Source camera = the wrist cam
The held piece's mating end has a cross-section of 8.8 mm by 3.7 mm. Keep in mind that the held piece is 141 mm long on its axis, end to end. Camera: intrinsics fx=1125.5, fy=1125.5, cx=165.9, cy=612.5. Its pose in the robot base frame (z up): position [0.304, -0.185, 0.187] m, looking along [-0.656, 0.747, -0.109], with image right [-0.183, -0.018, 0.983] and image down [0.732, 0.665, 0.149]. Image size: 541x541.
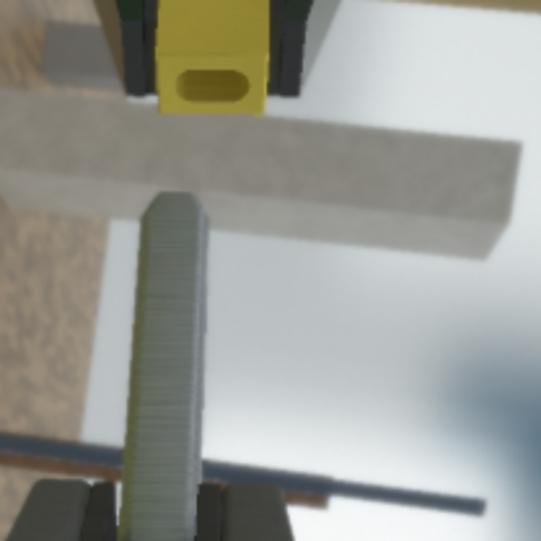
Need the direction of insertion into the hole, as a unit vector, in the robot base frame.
[-0.95, -0.28, -0.14]
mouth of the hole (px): (211, 86)
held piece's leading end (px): (176, 197)
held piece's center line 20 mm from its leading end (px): (169, 321)
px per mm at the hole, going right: 7.4
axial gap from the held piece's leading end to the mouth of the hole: 20.7 mm
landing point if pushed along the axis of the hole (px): (182, 84)
